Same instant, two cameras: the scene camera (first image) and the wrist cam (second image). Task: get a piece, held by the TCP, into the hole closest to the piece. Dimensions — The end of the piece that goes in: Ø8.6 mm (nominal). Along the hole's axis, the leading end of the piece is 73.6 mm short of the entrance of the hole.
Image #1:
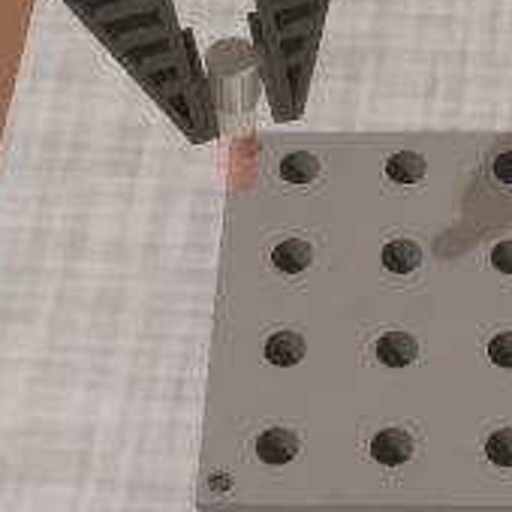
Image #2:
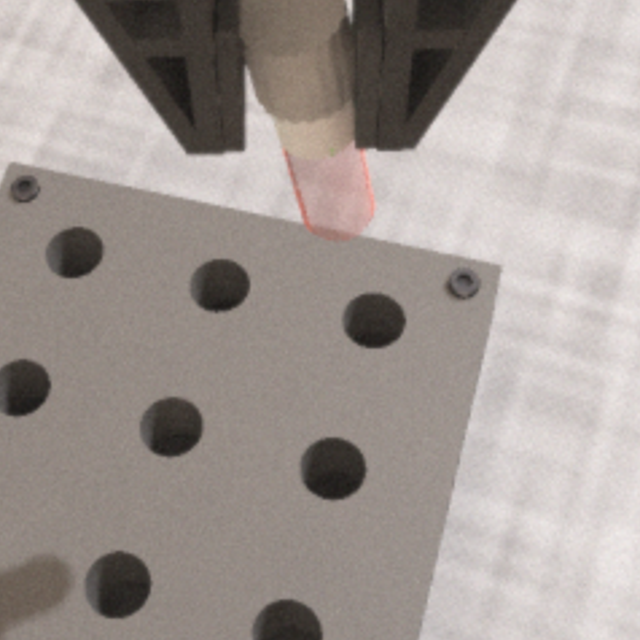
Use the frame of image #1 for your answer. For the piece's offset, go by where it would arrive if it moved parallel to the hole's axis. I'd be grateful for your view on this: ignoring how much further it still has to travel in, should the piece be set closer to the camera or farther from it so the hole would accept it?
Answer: farther
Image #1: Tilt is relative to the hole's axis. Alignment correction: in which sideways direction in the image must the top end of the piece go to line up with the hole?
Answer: Left
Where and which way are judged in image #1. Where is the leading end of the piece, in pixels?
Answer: [237, 176]
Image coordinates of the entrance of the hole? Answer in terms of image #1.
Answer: [285, 348]
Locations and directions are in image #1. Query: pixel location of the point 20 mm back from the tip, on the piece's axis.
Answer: [235, 113]
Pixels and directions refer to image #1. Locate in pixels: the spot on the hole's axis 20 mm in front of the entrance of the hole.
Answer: [275, 303]
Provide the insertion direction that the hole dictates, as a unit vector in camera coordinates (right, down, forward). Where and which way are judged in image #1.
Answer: [0.03, 0.43, 0.90]
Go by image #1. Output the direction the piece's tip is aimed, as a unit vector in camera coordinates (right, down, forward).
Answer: [-0.08, 0.46, 0.89]
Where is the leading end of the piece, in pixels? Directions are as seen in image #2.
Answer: [338, 212]
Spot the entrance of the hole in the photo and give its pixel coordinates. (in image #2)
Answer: [332, 468]
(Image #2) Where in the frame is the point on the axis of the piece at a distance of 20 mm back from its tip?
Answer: [314, 113]
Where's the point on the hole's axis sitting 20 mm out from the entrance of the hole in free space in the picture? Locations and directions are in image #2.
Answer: [330, 419]
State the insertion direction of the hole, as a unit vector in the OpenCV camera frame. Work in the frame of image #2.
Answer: [0.12, 0.51, 0.85]
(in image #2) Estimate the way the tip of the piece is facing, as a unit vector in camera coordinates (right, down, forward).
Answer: [0.24, 0.50, 0.83]
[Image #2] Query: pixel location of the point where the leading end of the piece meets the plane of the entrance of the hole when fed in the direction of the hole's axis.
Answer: [345, 449]
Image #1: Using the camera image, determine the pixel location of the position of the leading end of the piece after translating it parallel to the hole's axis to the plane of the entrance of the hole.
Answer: [279, 361]
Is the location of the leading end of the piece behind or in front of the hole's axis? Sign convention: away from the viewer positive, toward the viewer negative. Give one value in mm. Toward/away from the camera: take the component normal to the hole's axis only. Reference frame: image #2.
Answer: 3.2
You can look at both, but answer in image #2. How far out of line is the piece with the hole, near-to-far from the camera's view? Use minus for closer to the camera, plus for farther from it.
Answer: +3.2 mm
